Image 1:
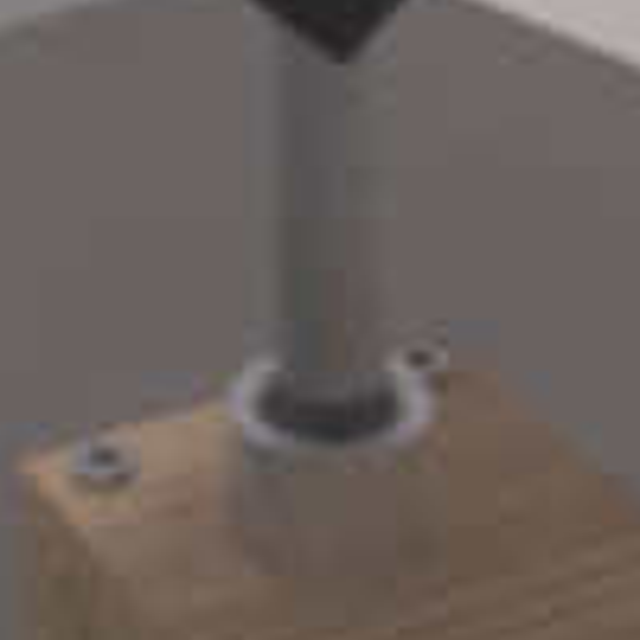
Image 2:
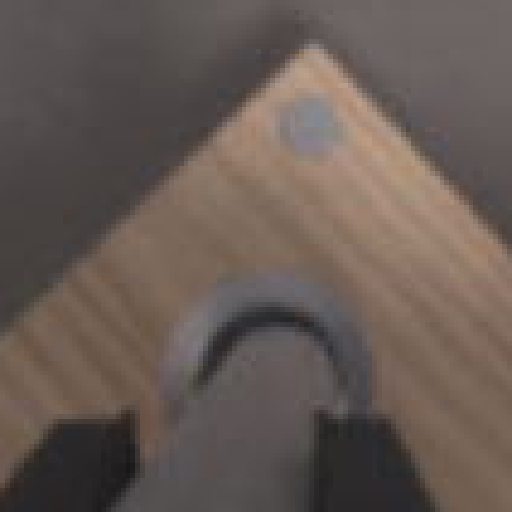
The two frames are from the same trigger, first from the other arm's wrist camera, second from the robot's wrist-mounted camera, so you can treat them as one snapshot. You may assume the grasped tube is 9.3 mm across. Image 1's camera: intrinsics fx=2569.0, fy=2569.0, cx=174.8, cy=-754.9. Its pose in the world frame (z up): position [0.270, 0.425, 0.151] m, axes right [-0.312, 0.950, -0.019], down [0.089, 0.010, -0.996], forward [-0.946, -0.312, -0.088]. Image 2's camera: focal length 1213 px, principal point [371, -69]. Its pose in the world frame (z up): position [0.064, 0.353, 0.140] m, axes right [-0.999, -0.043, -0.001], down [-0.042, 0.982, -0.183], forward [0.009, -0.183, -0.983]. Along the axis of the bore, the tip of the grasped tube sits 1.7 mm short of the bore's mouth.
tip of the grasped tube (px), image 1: [331, 373]
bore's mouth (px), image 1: [329, 399]
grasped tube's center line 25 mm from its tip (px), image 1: [327, 84]
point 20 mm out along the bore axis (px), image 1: [326, 168]
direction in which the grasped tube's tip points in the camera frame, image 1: [0.02, 1.00, 0.09]
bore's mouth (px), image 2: [267, 384]
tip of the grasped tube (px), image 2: [278, 387]
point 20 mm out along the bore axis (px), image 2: [241, 440]
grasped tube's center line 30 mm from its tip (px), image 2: [235, 488]
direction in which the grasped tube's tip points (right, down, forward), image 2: [0.00, 0.18, 0.98]
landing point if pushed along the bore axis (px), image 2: [280, 383]
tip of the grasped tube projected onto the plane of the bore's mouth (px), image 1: [331, 393]
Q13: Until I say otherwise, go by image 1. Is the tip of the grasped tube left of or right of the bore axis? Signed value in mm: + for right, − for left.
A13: 0.2
